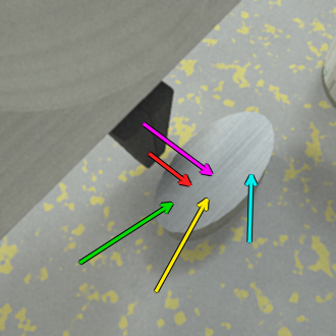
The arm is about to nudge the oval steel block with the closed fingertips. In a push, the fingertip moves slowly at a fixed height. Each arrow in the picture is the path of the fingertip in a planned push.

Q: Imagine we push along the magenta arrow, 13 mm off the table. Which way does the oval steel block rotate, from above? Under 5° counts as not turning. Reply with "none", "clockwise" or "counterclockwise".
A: none
